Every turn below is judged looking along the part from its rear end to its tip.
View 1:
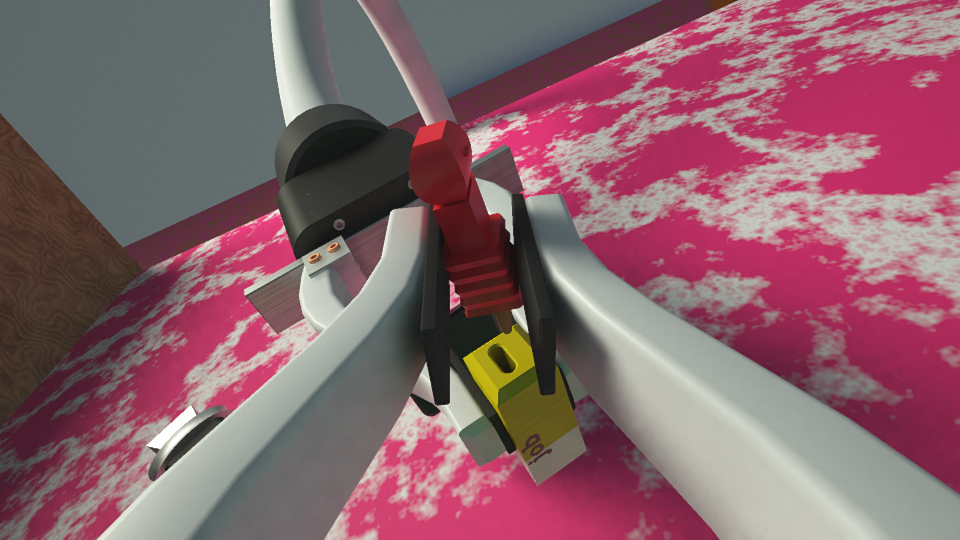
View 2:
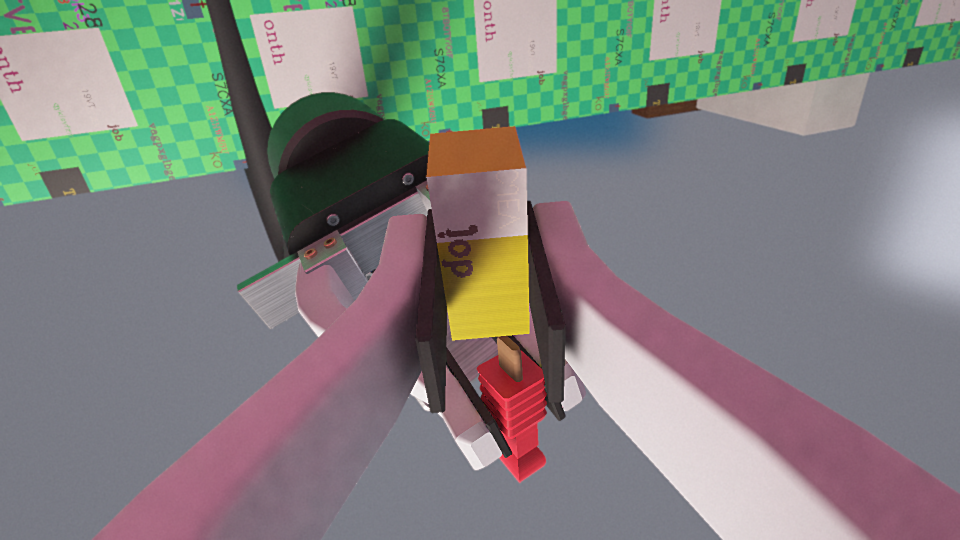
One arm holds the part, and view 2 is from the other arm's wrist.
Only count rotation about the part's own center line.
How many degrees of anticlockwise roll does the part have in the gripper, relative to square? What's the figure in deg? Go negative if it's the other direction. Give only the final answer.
-7
